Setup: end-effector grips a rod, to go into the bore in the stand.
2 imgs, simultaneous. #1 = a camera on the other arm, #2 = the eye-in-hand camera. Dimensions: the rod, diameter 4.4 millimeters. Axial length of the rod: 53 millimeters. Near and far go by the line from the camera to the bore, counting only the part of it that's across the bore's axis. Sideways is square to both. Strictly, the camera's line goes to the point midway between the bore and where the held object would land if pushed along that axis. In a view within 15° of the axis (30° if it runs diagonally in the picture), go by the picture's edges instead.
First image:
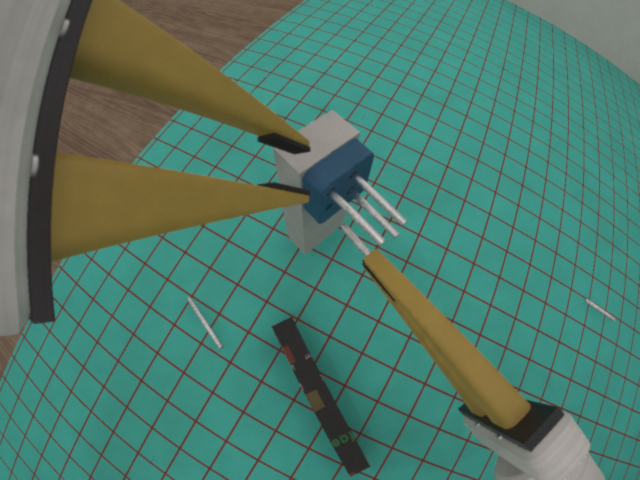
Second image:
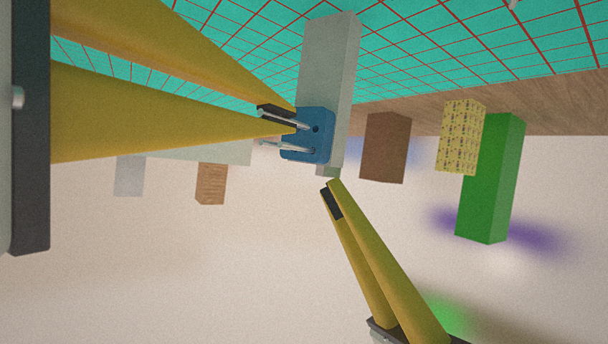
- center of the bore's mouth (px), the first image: x=329, y=206
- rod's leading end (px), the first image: x=342, y=225
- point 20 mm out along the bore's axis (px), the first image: x=352, y=229
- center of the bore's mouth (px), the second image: x=315, y=128
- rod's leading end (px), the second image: x=308, y=127
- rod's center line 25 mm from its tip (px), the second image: x=288, y=121
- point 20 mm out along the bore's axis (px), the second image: x=300, y=124
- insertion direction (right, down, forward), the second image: [0.56, 0.03, 0.83]
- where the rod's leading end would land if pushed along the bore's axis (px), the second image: x=318, y=131
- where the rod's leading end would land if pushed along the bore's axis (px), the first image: x=325, y=208

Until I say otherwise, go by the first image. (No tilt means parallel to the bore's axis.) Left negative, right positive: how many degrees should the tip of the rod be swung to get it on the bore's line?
-2.9°

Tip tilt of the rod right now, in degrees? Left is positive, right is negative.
-2.9°

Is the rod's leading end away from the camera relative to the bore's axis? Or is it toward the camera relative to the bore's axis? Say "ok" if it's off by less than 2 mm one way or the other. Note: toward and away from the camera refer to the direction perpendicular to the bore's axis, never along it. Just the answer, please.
toward

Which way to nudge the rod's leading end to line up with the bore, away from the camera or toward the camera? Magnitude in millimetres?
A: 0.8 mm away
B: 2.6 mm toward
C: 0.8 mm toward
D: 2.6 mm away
D

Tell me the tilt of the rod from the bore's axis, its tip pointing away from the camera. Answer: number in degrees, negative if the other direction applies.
2.2

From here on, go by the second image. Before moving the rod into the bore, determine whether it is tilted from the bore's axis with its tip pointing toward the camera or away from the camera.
away

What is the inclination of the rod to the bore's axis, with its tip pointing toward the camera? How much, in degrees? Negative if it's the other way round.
-3.6
